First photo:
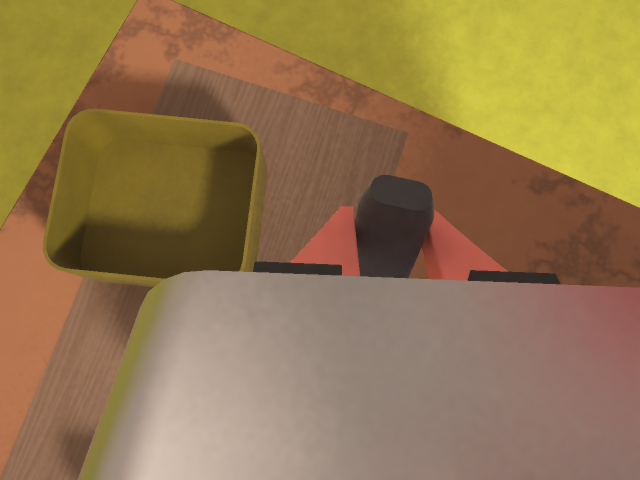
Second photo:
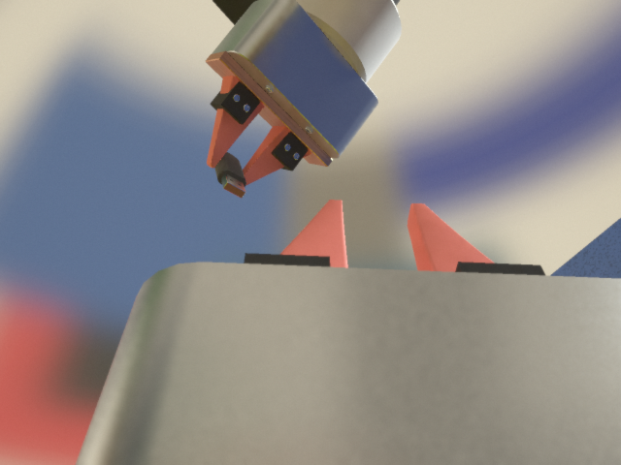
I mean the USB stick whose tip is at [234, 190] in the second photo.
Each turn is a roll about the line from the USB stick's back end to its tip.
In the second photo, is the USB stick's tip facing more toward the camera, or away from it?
Toward
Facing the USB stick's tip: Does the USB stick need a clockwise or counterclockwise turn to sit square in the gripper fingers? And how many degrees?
Clockwise, 12 degrees
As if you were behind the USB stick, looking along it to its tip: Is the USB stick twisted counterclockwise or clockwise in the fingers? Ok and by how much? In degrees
Clockwise, 12 degrees
